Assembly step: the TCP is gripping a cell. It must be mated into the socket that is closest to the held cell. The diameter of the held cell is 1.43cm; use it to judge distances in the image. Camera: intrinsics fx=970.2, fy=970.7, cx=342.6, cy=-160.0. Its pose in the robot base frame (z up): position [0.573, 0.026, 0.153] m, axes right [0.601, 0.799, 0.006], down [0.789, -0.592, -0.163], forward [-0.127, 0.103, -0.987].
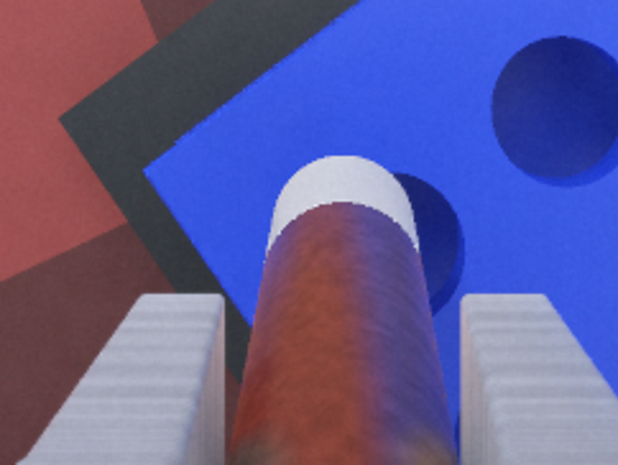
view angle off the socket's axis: 14°
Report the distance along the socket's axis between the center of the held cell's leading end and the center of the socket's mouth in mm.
Hard to tell from nearly end-on: probably 4 to 17 mm. A look from the side would help.
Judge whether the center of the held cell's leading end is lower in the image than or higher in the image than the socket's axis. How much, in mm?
4.9 mm higher
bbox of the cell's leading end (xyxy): [272, 154, 413, 294]
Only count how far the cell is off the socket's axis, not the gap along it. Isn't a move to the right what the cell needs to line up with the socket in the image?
Yes
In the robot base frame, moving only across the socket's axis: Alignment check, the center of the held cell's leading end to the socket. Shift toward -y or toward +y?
+y
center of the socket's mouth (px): [390, 250]
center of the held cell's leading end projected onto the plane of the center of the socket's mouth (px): [342, 203]
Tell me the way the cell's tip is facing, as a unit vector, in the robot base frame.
[-0.13, 0.10, -0.99]
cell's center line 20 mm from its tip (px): [343, 322]
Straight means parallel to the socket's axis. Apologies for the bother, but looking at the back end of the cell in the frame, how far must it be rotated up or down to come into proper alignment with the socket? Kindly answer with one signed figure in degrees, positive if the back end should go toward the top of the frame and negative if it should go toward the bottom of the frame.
+9°
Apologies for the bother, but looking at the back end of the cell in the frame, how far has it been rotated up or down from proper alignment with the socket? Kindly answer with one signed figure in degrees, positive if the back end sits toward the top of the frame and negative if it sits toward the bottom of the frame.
-9°
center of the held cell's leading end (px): [343, 224]
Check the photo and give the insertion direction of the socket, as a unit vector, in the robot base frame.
[0.00, 0.00, -1.00]
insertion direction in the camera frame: [-0.01, 0.16, 0.99]
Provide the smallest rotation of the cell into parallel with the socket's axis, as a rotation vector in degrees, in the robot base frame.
[-6, -7, 0]
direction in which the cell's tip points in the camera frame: [0.00, 0.00, 1.00]
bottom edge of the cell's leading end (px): [343, 294]
